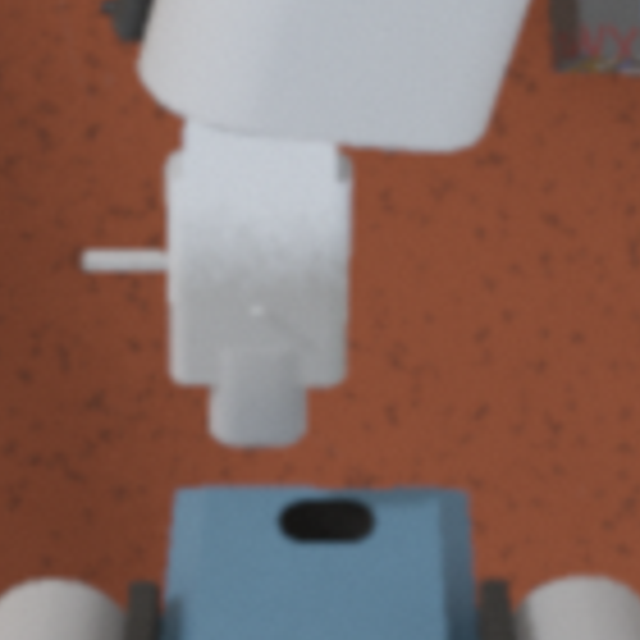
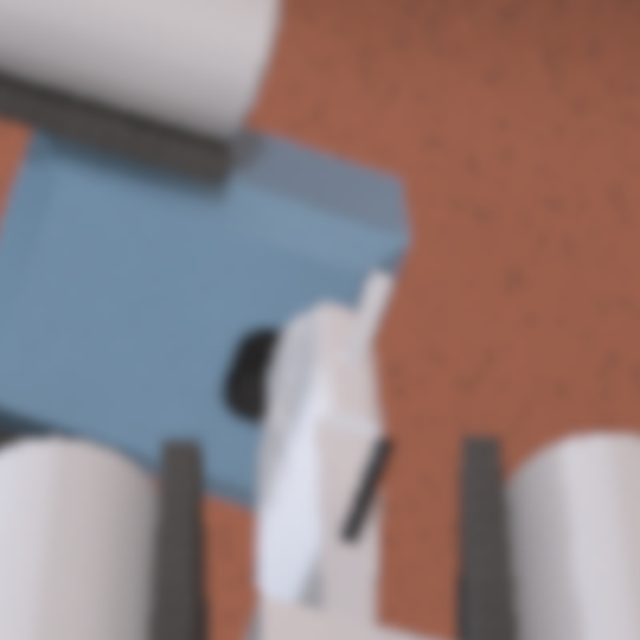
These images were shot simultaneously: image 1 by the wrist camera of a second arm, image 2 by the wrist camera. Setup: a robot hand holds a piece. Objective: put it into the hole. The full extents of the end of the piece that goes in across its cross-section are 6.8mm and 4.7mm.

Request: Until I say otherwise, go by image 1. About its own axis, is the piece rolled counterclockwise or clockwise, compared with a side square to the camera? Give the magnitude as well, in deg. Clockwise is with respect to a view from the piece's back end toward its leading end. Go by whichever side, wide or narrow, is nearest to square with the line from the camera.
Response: 0 deg

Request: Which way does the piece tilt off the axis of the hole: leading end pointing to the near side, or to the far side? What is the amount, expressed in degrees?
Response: Near side, 1 deg

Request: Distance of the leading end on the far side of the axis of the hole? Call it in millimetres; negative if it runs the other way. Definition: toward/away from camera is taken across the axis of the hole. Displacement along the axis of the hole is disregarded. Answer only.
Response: 2

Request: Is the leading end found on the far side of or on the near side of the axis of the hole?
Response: Far side

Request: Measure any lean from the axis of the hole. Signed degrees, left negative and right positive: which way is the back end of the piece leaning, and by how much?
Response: +2°

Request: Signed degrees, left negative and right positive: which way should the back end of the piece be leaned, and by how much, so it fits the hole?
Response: -2°
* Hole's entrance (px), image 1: (326, 521)
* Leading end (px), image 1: (258, 426)
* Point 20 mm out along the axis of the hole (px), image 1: (325, 292)
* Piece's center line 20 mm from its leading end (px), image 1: (259, 180)
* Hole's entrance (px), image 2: (264, 376)
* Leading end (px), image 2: (313, 361)
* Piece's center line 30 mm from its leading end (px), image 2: (323, 581)
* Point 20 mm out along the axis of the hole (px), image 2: (262, 499)
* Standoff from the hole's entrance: 7 mm
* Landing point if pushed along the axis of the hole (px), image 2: (311, 319)
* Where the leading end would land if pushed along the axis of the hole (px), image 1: (260, 506)

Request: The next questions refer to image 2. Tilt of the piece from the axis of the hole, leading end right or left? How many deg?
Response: 0 deg

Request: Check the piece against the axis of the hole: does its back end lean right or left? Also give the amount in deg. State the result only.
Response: 0 deg

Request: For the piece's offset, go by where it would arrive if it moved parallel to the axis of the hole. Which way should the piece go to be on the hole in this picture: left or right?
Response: left

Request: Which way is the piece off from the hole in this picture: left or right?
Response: right
